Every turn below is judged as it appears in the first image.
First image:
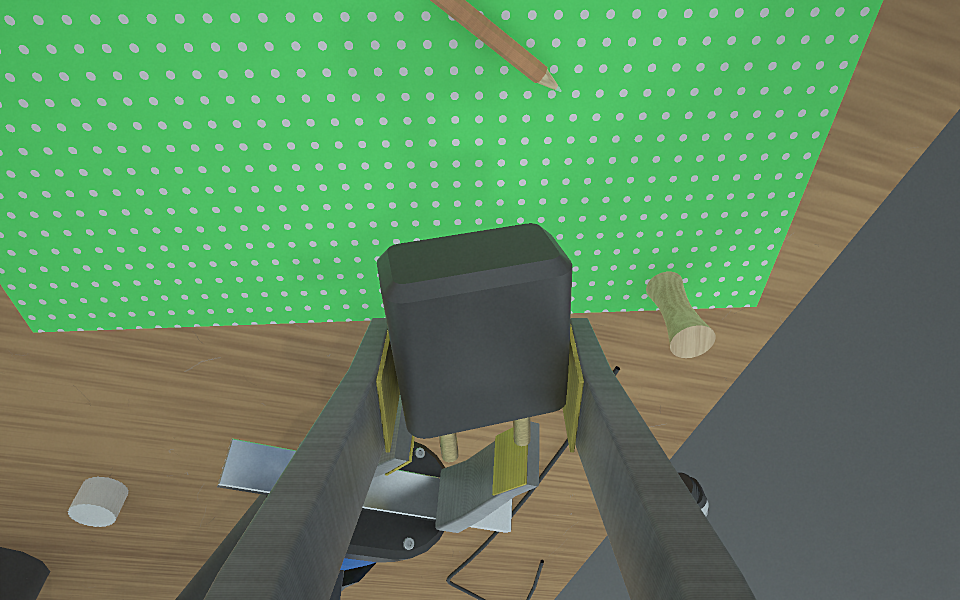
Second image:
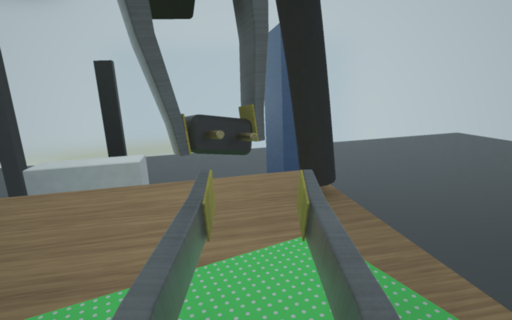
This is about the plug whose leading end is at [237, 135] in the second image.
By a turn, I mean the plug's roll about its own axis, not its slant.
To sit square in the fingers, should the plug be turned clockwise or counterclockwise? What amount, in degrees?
clockwise, 13°
